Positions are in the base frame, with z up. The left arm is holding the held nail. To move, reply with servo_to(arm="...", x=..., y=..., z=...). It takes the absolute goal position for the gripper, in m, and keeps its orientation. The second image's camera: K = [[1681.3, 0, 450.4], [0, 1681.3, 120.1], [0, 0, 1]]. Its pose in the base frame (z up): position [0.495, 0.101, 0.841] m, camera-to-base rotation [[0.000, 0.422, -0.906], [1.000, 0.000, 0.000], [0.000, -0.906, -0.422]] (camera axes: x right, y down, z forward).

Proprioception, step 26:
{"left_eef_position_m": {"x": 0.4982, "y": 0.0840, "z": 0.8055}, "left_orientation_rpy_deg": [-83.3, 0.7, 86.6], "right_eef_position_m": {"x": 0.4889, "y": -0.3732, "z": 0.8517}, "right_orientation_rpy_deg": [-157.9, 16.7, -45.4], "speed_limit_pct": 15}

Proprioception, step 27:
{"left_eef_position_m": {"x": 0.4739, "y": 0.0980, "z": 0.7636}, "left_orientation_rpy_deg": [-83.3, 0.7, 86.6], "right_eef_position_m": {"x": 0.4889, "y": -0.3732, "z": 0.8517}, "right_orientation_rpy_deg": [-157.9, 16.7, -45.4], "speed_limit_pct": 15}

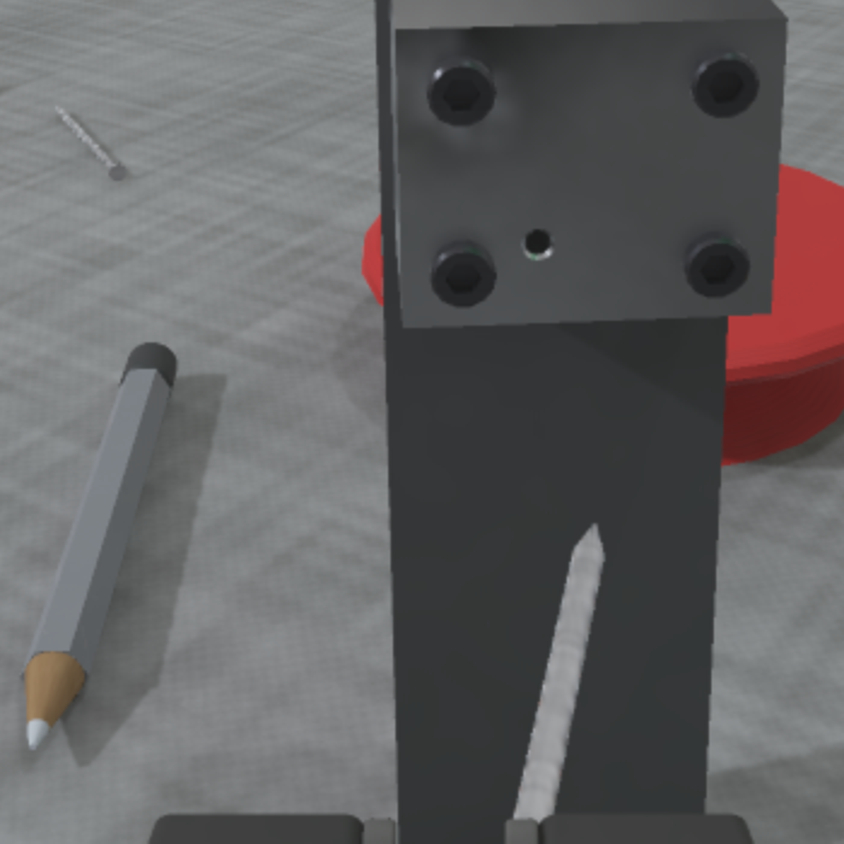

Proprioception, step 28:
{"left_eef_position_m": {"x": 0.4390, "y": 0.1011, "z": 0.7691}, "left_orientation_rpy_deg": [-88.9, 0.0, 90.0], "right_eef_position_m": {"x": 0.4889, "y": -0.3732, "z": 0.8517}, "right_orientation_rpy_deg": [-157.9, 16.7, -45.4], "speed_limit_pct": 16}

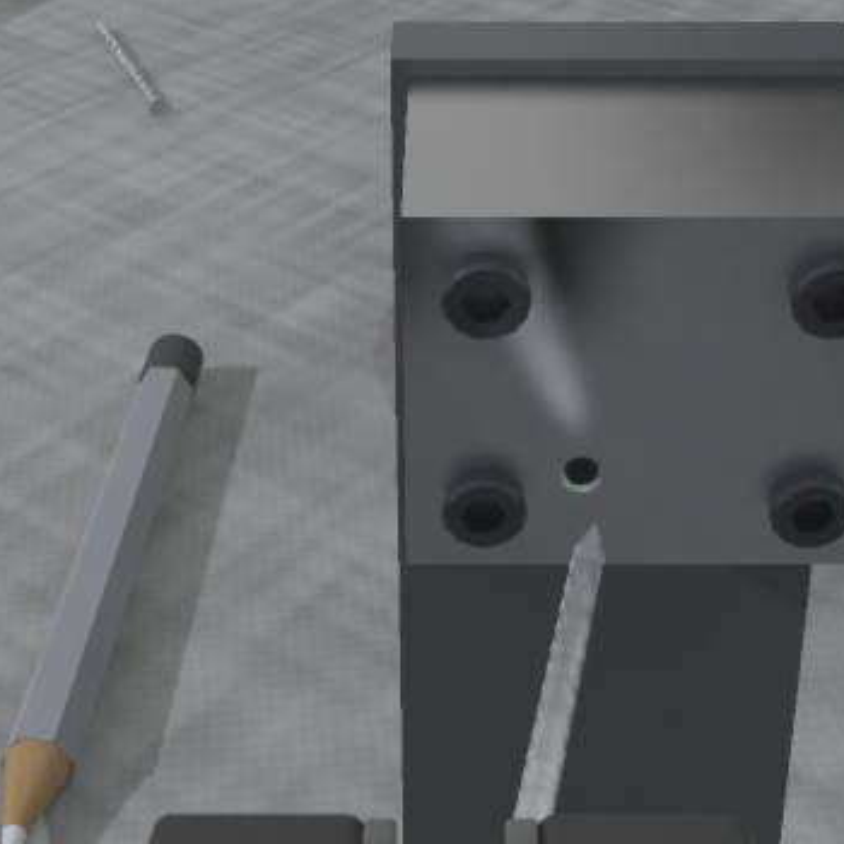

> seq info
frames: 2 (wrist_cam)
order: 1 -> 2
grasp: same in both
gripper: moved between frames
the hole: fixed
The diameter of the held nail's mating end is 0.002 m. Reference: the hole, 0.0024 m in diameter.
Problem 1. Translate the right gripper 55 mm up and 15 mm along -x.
servo_to(arm="right", x=0.4739, y=-0.3732, z=0.9067)
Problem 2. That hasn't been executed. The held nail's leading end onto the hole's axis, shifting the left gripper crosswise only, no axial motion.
servo_to(arm="left", x=0.4390, y=0.1006, z=0.7693)
